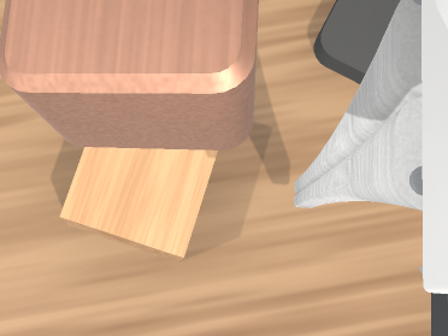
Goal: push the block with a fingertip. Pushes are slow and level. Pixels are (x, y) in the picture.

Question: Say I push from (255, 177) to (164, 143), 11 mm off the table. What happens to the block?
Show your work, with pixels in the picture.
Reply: In the picture, it goes mostly left.
The center of mass is at (142, 182).
The push's line passes above the center of mass.
Pushing left, above the center of mass, turns it counterclockwise.
Answer: It slides, and turns counterclockwise by about 30° (seen from above).
